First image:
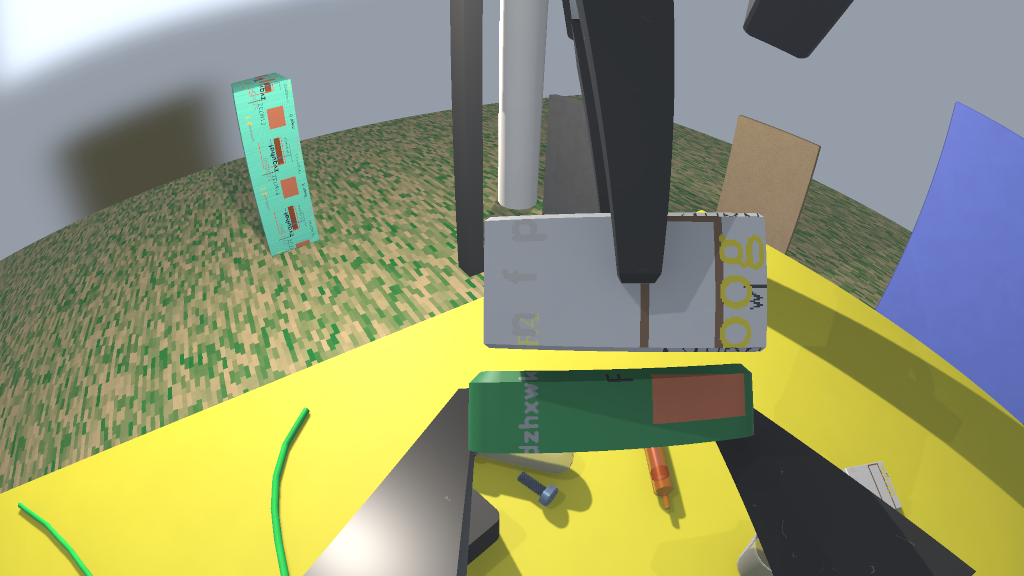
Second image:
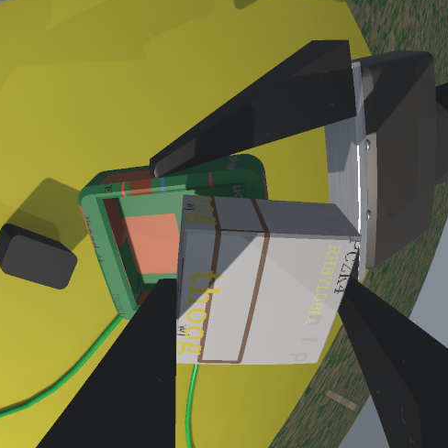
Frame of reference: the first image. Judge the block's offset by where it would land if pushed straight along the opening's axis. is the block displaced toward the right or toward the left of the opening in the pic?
toward the right

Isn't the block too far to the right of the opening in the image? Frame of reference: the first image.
Yes

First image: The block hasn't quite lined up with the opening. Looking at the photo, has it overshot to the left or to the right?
It has overshot to the right.

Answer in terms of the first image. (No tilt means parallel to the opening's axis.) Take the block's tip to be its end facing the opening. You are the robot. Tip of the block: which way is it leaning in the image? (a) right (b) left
b

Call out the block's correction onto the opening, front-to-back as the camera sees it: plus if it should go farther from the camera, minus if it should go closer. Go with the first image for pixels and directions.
+24.0 mm

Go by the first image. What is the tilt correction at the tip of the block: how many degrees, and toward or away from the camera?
12° toward the camera

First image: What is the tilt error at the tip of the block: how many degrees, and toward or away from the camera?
12° away from the camera

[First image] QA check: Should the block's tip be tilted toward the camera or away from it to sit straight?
The tip should be tilted 12° toward the camera.
